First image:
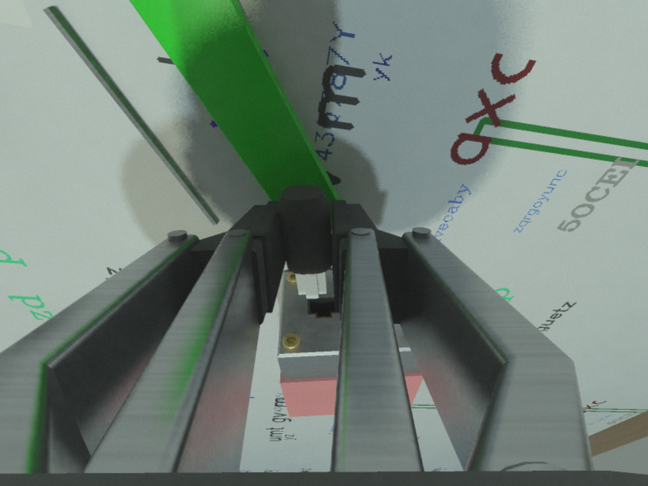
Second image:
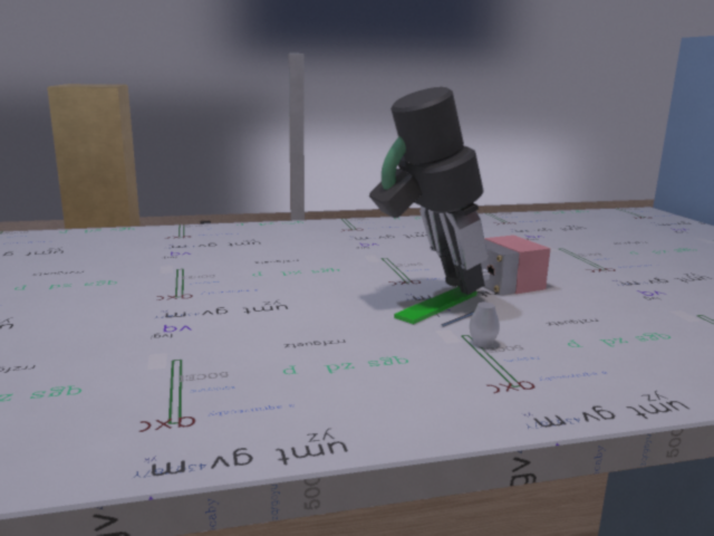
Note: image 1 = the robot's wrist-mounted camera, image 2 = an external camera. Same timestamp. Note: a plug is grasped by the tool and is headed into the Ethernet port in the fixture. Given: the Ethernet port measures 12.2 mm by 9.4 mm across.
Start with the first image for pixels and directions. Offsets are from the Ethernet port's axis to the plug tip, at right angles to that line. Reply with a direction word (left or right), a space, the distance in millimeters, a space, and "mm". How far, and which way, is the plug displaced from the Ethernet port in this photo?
left 4.1 mm
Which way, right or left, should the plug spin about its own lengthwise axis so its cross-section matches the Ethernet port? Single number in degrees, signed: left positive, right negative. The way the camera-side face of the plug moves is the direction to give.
-2
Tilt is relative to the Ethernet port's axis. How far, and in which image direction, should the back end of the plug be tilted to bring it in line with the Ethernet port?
2° to the right
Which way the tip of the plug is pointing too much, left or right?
It points too much to the right.
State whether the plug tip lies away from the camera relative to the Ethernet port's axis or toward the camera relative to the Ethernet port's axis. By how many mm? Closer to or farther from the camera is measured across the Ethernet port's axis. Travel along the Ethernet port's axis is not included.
away, 2.5 mm
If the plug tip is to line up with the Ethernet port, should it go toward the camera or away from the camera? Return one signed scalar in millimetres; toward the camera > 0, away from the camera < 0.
+2.5
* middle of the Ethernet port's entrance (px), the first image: (323, 305)
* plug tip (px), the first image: (312, 288)
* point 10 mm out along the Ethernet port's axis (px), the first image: (322, 291)
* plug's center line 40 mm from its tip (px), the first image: (303, 212)
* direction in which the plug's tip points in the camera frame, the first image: [0.06, 0.75, 0.66]
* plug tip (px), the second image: (485, 274)
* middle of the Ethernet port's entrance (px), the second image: (490, 270)
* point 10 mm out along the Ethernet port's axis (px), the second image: (483, 271)
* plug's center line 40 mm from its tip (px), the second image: (454, 279)
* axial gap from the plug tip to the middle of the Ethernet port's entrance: 9.1 mm
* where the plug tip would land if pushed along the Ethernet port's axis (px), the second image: (492, 273)
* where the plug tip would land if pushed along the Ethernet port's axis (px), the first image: (313, 301)
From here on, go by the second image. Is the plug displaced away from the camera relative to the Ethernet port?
No
